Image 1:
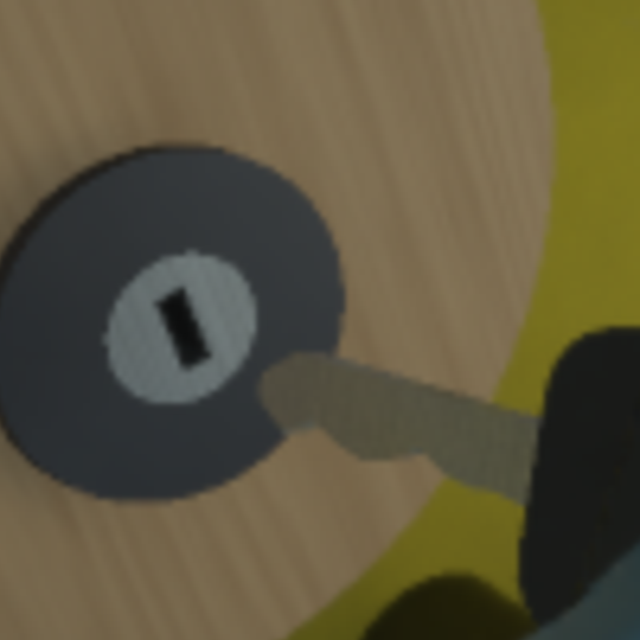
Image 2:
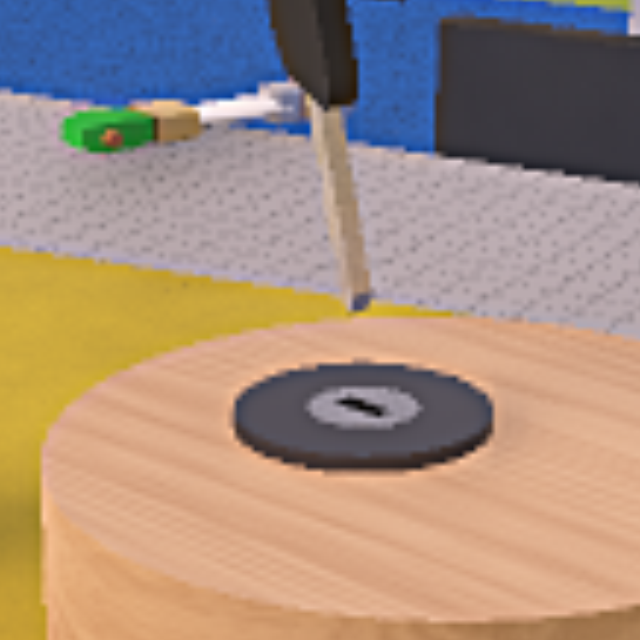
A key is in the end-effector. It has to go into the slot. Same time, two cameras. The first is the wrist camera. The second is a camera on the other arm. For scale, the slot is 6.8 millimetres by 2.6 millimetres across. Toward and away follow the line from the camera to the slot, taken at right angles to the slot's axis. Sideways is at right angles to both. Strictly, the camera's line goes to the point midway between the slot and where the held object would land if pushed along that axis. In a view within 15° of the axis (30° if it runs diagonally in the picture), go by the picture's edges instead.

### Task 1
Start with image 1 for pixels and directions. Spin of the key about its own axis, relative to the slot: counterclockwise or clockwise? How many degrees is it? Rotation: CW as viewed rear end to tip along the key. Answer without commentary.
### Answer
clockwise, 30 deg

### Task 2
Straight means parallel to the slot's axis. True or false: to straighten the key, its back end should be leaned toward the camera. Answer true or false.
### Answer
true

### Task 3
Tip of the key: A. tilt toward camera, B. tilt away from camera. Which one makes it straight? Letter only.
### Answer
B

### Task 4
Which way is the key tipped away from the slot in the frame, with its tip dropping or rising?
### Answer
dropping

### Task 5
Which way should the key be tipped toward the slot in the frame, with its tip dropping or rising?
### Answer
rising
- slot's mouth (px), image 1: (183, 329)
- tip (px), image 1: (272, 384)
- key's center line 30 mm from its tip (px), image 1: (590, 483)
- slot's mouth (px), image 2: (363, 407)
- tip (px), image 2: (358, 308)
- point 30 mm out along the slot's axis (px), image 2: (365, 152)
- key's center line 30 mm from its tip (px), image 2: (314, 56)
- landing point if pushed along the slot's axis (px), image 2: (357, 403)
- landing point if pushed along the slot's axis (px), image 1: (185, 344)

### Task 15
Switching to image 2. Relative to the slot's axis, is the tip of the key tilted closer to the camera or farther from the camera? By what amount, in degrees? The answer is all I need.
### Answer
farther, 5 deg

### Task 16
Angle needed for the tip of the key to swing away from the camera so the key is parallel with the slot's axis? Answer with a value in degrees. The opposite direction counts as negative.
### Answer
-5
